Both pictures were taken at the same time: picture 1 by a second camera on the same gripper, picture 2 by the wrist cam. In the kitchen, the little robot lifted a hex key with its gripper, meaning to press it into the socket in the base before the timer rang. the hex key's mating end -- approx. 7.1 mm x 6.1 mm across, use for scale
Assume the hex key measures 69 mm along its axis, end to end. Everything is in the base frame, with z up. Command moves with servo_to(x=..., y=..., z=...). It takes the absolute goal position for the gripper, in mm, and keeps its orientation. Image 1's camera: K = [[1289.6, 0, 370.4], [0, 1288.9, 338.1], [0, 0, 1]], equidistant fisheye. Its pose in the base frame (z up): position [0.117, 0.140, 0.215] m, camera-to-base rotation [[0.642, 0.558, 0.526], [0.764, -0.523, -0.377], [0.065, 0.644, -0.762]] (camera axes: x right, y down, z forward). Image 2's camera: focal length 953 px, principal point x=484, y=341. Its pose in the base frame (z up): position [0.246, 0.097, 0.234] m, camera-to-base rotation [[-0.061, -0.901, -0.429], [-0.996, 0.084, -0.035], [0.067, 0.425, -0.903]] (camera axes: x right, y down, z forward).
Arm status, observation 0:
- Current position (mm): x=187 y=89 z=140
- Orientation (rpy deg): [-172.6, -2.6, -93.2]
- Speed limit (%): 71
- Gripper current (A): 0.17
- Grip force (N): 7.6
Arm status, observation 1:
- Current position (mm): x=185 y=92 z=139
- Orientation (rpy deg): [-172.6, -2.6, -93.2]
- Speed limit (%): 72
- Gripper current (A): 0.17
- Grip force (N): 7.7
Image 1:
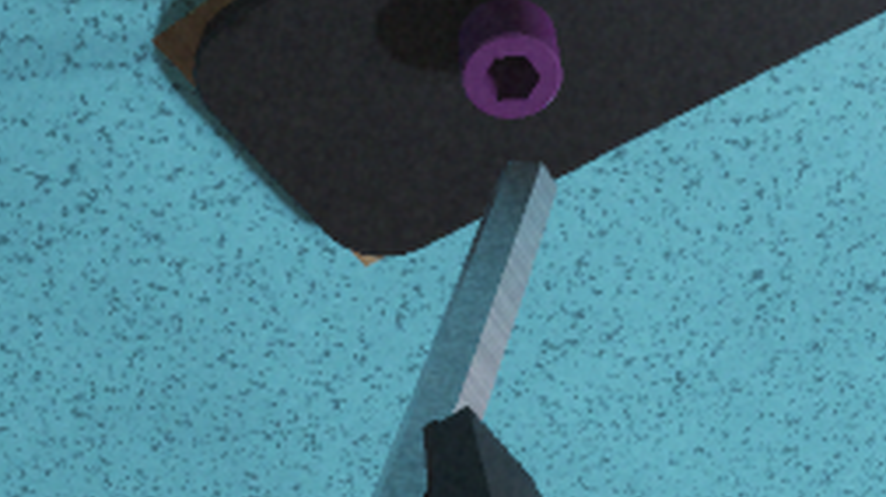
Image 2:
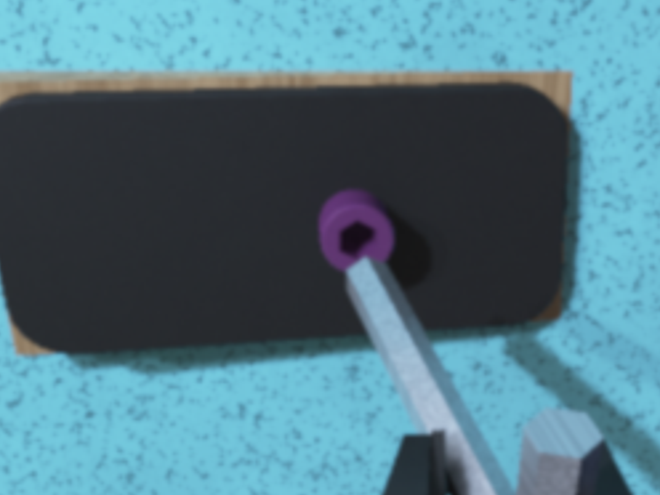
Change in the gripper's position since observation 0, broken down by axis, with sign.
x=-2 y=3 z=-1
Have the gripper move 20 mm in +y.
servo_to(x=185, y=112, z=139)
